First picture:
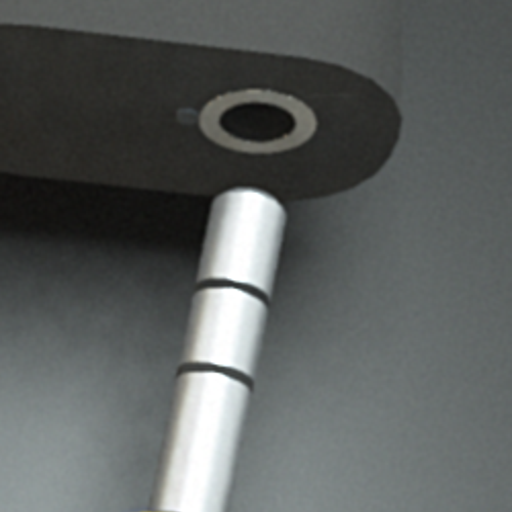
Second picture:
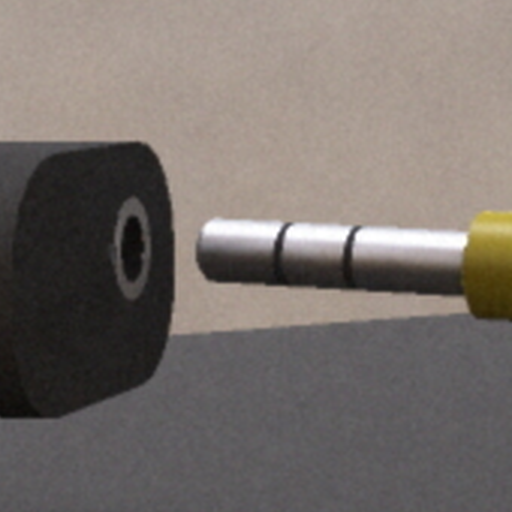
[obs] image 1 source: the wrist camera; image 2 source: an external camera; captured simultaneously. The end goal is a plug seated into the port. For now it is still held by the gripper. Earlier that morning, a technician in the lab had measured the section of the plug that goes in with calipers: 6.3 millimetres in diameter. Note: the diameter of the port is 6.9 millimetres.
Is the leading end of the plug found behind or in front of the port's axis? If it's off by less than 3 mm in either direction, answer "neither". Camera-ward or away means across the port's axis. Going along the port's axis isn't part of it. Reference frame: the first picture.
neither

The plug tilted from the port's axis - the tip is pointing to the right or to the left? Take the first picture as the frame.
right

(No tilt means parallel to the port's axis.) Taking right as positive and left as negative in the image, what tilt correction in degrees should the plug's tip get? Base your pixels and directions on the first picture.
-8°

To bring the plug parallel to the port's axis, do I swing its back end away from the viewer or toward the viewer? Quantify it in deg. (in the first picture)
1 deg toward
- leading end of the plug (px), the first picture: [251, 201]
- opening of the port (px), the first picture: [257, 122]
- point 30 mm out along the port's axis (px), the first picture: [243, 443]
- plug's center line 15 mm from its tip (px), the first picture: [219, 360]
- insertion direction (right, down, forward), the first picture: [0.06, -0.88, 0.46]
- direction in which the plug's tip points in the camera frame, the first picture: [0.20, -0.88, 0.43]
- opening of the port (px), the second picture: [132, 248]
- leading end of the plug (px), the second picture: [205, 249]
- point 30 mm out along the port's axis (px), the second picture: [417, 248]
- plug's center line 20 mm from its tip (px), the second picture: [387, 260]
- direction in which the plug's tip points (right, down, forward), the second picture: [-0.93, 0.00, 0.36]
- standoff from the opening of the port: 7.9 mm
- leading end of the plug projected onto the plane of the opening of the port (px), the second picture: [131, 250]
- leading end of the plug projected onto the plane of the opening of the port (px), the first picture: [254, 122]
